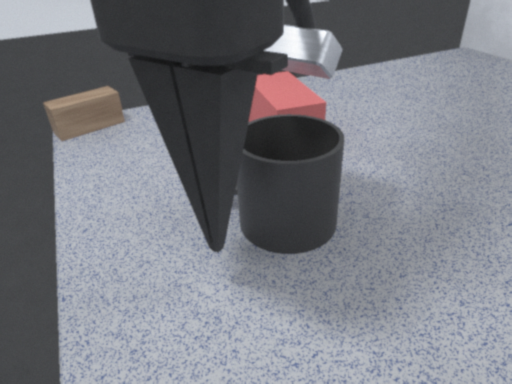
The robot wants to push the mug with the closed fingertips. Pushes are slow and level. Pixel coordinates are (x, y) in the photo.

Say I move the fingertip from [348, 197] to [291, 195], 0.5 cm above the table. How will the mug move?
It slides, and turns counterclockwise by about 35° (seen from above).
